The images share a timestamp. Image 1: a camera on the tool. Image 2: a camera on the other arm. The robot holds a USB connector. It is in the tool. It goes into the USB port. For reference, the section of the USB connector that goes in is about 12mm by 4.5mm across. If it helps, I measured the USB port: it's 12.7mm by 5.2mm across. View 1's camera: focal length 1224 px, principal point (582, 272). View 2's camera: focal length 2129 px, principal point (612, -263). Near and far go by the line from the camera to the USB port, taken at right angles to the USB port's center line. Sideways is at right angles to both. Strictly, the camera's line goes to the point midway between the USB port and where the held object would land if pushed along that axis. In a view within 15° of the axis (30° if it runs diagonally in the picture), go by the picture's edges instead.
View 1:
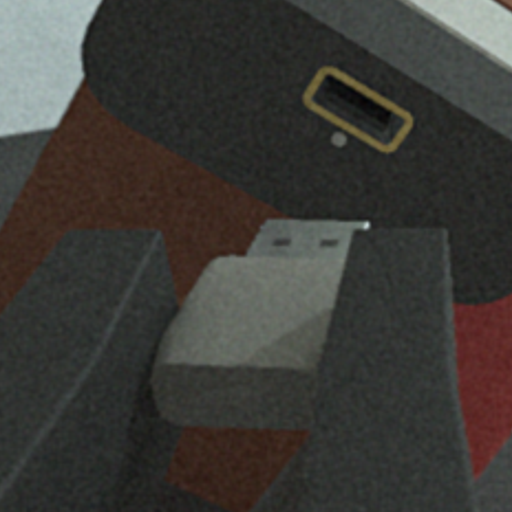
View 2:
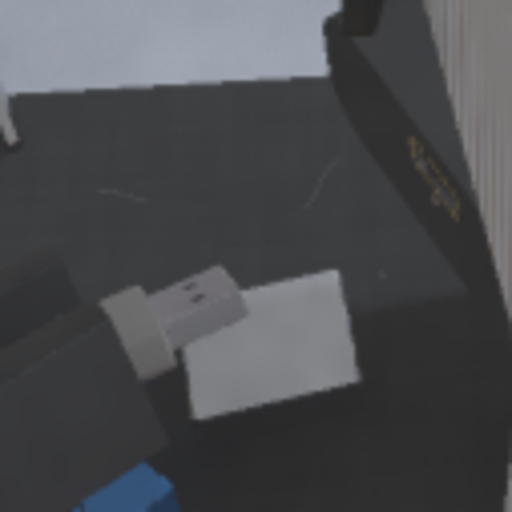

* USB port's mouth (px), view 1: (358, 110)
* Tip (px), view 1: (319, 236)
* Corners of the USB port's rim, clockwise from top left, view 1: (327, 71), (407, 120), (388, 147), (309, 100)
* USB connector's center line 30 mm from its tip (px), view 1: (244, 383)
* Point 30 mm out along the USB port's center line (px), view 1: (325, 217)
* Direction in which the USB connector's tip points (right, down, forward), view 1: [0.05, -0.49, 0.87]
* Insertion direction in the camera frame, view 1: [-0.02, -0.54, 0.84]
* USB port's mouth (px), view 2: (435, 179)
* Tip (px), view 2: (234, 289)
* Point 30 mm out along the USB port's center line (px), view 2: (261, 274)
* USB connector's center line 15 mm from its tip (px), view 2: (138, 333)
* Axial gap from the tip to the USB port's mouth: 34.4 mm
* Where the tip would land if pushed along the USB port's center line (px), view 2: (435, 179)
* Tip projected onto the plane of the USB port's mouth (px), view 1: (358, 110)

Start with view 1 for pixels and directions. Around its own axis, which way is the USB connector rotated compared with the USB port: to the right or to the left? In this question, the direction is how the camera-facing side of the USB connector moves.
Left

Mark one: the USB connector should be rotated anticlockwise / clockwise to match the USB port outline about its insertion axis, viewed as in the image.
clockwise

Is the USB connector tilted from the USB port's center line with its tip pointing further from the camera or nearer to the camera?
Further

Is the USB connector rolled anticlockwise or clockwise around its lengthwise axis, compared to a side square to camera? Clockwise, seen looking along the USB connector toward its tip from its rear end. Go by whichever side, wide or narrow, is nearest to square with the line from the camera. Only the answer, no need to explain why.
Anticlockwise

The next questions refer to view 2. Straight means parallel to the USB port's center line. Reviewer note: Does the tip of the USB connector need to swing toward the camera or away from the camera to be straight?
The tip needs to swing 2.6° away from the camera.

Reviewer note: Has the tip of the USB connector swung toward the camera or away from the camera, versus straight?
The tip has swung 2.6° toward the camera.
